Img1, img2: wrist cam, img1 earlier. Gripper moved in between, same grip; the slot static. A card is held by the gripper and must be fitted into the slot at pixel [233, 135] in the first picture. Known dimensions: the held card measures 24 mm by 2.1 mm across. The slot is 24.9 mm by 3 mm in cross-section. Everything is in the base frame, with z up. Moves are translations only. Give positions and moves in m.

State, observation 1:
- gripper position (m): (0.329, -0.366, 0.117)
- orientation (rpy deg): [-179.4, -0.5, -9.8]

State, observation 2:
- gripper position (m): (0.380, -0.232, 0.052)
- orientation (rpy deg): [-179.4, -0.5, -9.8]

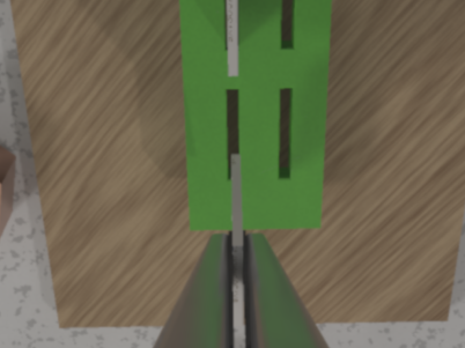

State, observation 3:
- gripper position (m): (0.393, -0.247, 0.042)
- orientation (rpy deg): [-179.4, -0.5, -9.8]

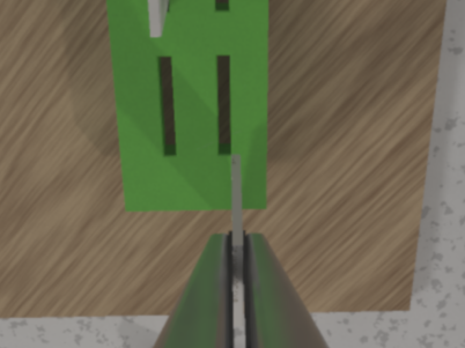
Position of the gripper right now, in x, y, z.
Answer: (0.393, -0.247, 0.042)
